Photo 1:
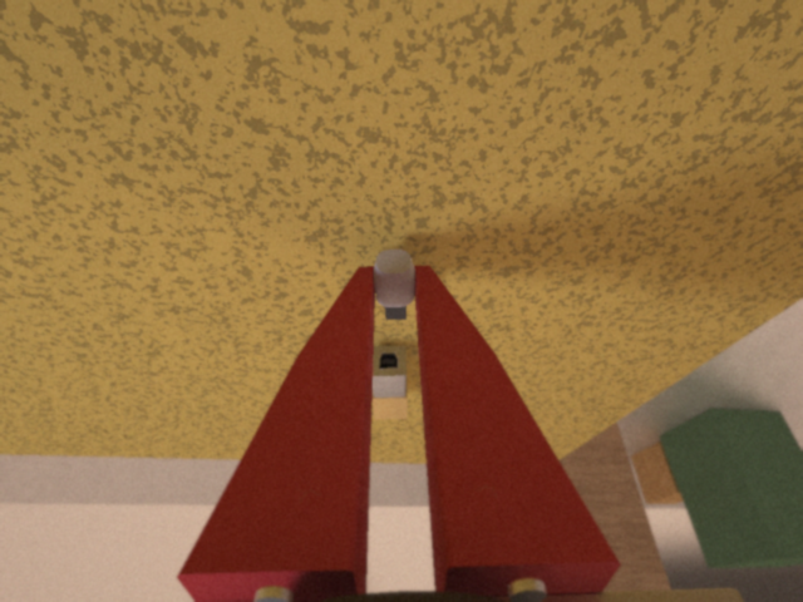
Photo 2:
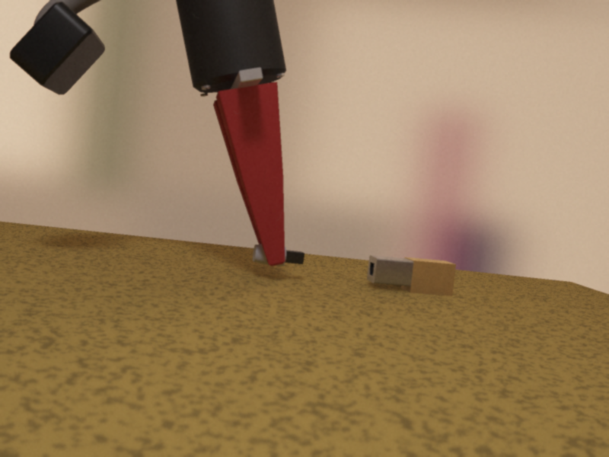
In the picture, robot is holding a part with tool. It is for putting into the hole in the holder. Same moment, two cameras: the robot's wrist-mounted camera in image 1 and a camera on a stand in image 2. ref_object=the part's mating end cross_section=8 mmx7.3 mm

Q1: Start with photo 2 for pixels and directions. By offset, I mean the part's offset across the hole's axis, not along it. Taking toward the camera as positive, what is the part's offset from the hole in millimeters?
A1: -4 mm

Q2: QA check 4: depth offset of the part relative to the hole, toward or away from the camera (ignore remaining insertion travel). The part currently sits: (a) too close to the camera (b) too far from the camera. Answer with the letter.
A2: b

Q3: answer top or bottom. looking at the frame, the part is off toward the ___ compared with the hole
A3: top

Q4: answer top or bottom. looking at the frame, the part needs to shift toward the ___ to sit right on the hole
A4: bottom
